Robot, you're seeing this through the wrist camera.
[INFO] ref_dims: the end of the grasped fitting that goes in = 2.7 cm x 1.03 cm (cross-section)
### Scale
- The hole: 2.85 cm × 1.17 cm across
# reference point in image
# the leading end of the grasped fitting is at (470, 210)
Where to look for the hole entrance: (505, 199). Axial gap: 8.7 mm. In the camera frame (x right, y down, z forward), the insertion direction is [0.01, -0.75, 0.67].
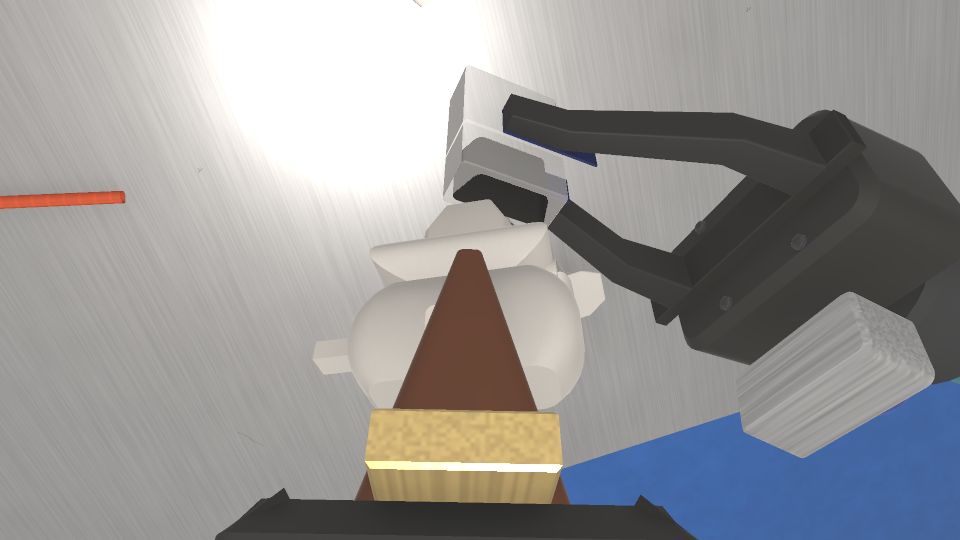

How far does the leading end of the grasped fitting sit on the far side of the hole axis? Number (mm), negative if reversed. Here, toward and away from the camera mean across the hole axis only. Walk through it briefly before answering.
Tip at (470, 210), hole at (505, 199)
Gap along the axis ≈ 8.7 mm
Pushed straight in, it lands at (470, 189)
Its miss has a component of 10.6 px closer to the camera
Scale that way ≈ 2.71 px/mm
Offset = 10.6 / 2.71 = 3.9 mm
=> -3.9

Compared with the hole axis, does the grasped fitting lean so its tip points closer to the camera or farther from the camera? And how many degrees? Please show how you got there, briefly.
Tip at (470, 210)
10 mm back along its center line: (469, 237)
If it were straight, that would be at (469, 237)
The difference has a component of 0.0 px farther from the camera
At about 2.74 px/mm, that's 0.0 / 2.74 = 0.0 mm
Its rear end leans asin(0.0 / 10) = 0° that way
=> 0°

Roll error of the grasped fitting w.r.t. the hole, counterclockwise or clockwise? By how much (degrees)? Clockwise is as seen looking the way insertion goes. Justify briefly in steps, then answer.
Across its tip, its midline runs from (441, 214) to (498, 206)
Matched to the hole, that would run from (443, 201) to (496, 219)
So it's rolled about 36° counterclockwise
=> Counterclockwise, 36°

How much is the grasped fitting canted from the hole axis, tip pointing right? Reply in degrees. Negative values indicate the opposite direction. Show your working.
Tip at (470, 210)
10 mm back along its center line: (469, 237)
If it were straight, that would be at (469, 237)
The difference has a component of 0.0 px right
At about 3.89 px/mm, that's 0.0 / 3.89 = 0.0 mm
Its rear end leans asin(0.0 / 10) = 0° that way
=> 0
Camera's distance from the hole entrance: 17.5 cm
